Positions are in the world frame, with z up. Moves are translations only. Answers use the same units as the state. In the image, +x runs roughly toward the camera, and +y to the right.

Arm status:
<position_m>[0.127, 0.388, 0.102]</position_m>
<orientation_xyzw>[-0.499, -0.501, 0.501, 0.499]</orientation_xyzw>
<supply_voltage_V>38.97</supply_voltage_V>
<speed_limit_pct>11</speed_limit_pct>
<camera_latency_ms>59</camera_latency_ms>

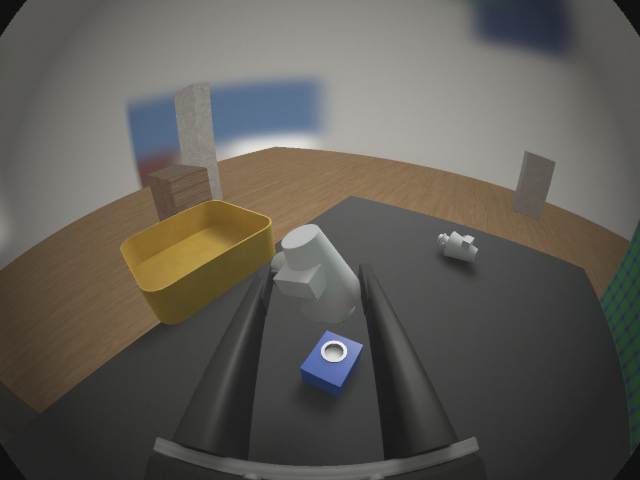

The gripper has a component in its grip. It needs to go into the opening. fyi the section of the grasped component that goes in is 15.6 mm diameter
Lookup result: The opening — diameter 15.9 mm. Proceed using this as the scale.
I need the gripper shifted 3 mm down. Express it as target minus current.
[0.000, 0.000, -0.003]
